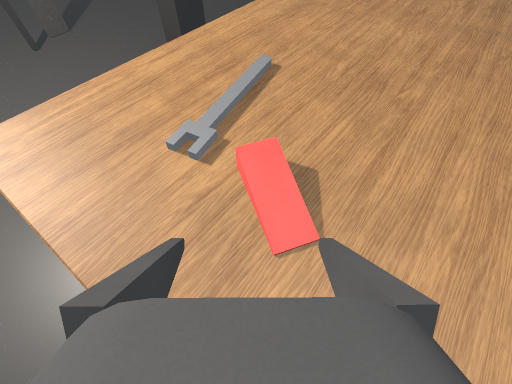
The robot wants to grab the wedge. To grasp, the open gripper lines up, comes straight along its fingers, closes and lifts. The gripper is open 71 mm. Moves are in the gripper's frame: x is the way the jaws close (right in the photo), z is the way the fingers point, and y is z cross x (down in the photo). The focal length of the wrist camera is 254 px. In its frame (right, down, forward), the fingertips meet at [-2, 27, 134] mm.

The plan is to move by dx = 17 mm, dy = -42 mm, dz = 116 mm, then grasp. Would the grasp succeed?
No

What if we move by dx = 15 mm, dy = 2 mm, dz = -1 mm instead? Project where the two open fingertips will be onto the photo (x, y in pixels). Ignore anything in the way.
[212, 247] and [346, 247]

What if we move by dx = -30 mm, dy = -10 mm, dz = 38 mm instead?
[152, 203] and [260, 203]

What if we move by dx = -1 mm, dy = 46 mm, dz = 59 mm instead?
[205, 262] and [294, 262]

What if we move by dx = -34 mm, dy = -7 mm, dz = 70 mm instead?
[164, 194] and [254, 194]
